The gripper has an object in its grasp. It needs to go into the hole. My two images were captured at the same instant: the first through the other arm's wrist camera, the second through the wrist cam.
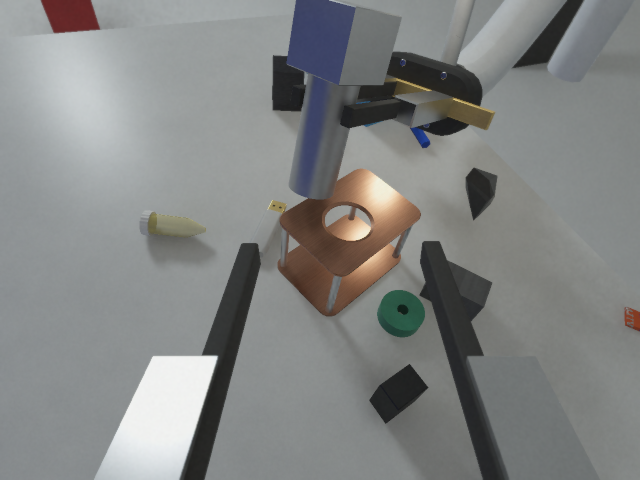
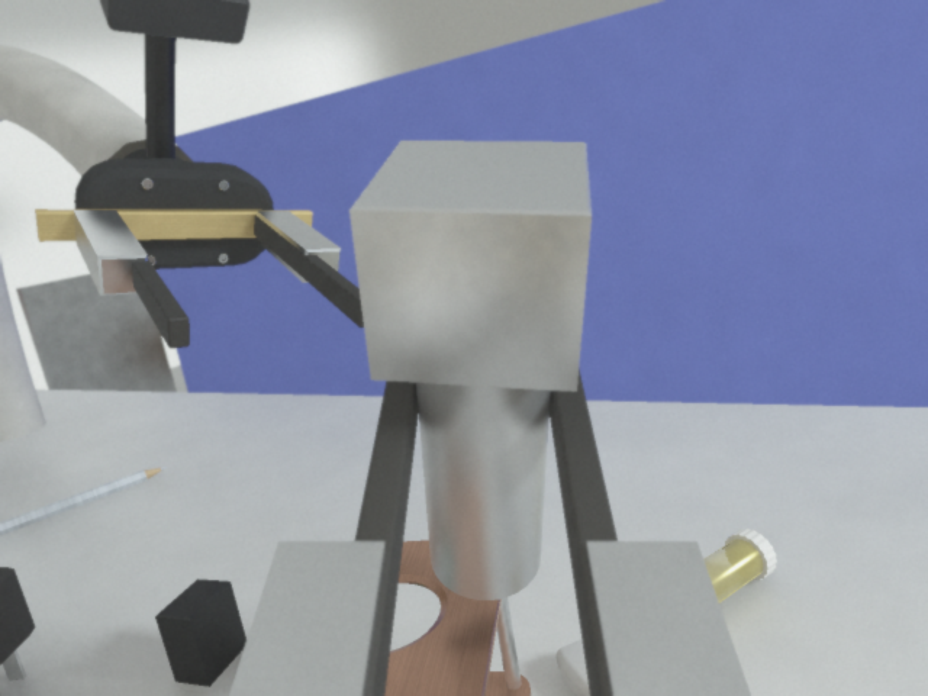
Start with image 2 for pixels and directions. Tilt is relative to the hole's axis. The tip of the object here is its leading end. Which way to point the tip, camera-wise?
Toward the camera.

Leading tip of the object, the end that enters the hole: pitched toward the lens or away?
Away

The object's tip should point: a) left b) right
b

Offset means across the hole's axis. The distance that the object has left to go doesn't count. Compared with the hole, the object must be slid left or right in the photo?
Left

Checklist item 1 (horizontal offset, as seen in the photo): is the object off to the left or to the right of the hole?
Right

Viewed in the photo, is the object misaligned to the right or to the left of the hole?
Right
